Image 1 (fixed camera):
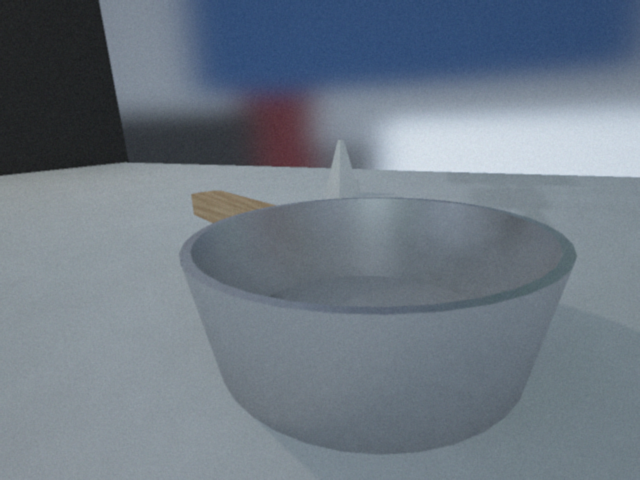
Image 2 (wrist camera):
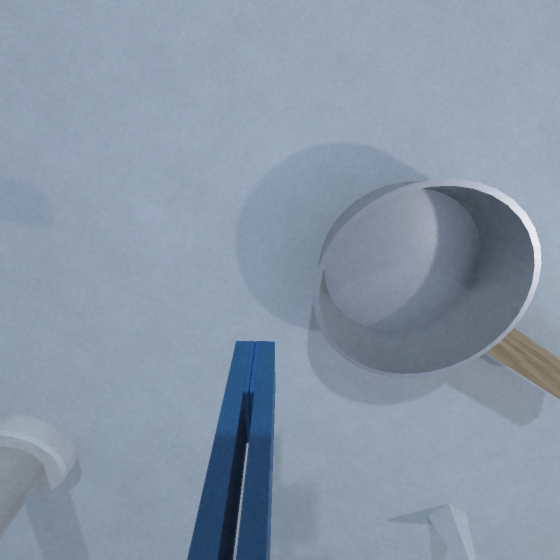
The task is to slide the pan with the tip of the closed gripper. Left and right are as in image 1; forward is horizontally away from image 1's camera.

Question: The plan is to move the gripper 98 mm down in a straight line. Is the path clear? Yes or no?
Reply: Yes
